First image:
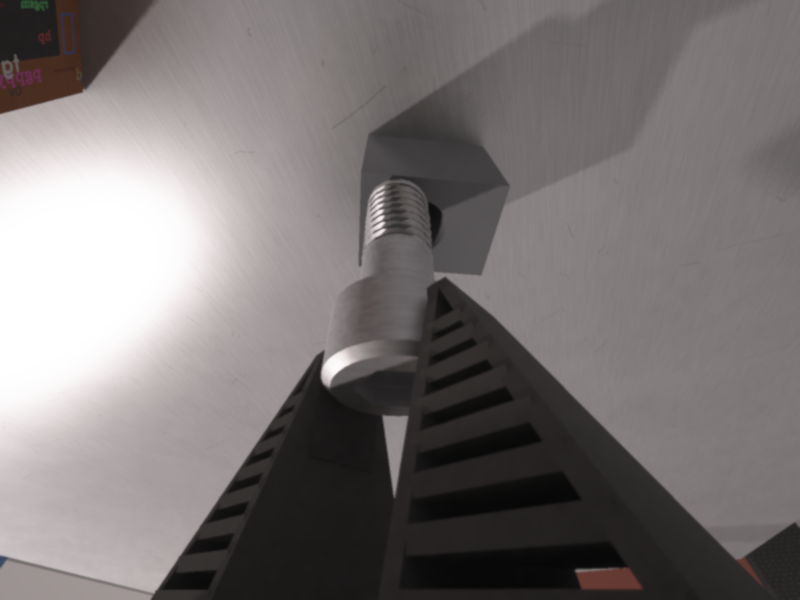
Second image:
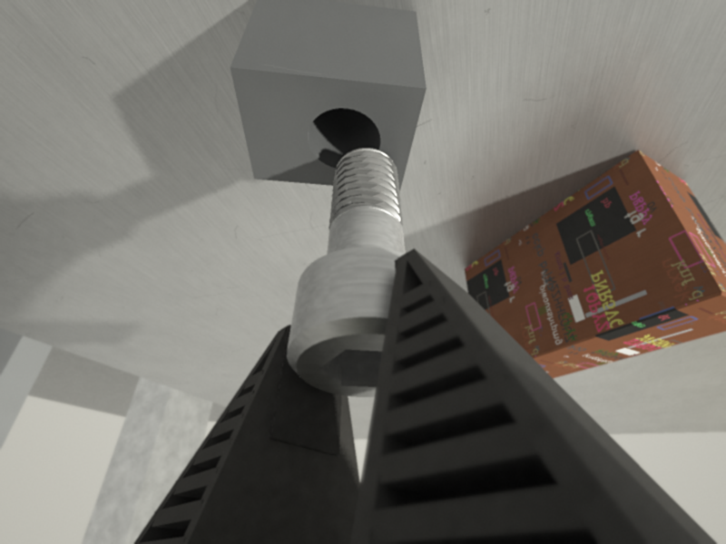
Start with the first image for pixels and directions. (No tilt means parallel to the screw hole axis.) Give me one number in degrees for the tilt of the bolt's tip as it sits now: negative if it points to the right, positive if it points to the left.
-2°

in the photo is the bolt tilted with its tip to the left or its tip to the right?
right

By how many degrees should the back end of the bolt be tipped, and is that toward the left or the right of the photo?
2°, toward the right.

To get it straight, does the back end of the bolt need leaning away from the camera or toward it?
Toward the camera

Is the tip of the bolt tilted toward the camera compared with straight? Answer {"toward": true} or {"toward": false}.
{"toward": true}

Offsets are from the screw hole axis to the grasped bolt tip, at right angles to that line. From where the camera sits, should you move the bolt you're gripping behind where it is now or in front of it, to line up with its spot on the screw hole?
Behind

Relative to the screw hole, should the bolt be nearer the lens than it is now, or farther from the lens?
Farther

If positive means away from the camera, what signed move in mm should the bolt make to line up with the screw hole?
+8.5 mm

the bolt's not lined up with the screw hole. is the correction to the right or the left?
to the right
